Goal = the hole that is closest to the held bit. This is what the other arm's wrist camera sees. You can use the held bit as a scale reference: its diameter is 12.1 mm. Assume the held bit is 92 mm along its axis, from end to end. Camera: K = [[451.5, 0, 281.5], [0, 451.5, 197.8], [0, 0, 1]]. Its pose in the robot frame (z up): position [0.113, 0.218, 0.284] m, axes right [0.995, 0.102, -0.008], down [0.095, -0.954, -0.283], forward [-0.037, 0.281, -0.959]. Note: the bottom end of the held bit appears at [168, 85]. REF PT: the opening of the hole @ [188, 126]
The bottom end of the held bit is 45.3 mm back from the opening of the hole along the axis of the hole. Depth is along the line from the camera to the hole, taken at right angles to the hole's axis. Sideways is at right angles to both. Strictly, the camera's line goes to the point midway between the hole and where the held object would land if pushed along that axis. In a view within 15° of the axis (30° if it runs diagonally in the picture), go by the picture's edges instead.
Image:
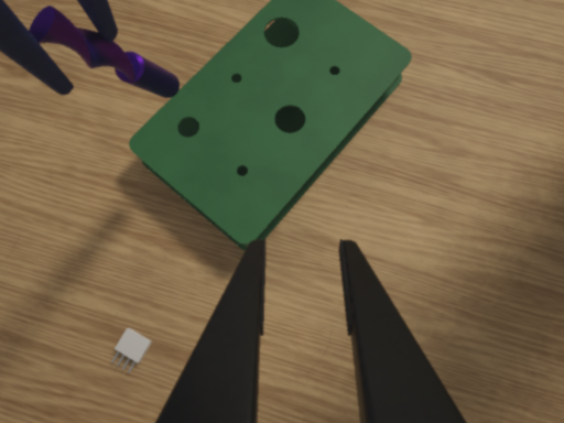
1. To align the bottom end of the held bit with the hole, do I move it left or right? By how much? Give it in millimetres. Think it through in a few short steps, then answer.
Lower end at [168, 85], hole at [188, 126]
Gap along the axis ≈ 45.3 mm
Pushed straight in, it lands at [188, 127]
Its miss has a component of 0.3 px left
Scale that way ≈ 1.77 px/mm
Offset = 0.3 / 1.77 = 0.2 mm
Answer: Right, 0.2 mm
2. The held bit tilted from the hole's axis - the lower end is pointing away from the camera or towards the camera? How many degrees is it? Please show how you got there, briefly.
Lower end at [168, 85]
50 mm back along its center line: [116, 61]
If it were straight, that would be at [134, 14]
The difference has a component of 29.4 px towards the camera
At about 2.31 px/mm, that's 29.4 / 2.31 = 12.7 mm
Its back end leans asin(12.7 / 50) = 15° that way, so its lower end points away from the camera
Answer: Away, 15°
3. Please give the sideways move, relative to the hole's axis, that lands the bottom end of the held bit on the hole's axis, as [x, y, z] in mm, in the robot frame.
[0.1, 0.2, 0.0]
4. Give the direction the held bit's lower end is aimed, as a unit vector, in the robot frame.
[0.09, 0.35, -0.93]
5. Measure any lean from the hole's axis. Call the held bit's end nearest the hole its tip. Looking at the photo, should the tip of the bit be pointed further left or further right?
It should be pointed further left.
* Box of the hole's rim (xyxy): [177, 116, 199, 137]
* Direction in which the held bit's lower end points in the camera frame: [0.13, -0.07, 0.99]
